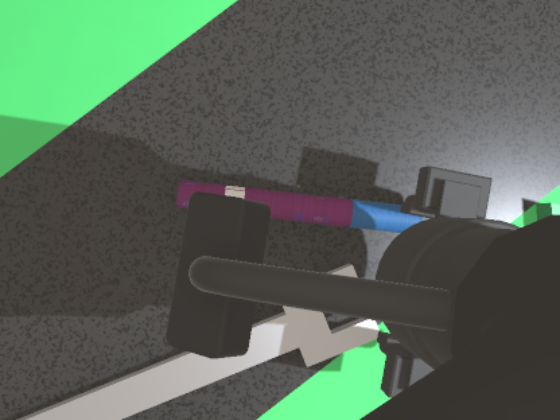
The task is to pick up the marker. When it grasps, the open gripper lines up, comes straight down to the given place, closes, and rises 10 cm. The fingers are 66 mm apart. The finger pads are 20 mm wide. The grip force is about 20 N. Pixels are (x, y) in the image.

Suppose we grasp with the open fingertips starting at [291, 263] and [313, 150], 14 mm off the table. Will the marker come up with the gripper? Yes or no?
No
